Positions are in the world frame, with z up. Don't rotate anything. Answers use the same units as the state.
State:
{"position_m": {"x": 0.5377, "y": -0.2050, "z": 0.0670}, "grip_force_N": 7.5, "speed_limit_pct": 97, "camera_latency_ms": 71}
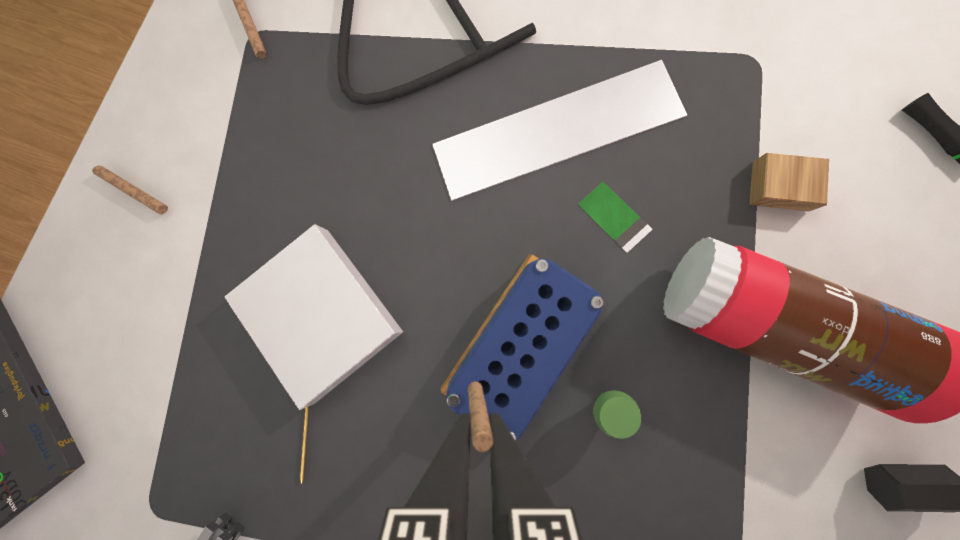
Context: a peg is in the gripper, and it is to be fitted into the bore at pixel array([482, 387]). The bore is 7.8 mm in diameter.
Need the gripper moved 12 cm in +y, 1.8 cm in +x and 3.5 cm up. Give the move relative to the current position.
{"x": 0.0180, "y": 0.1200, "z": 0.0350}
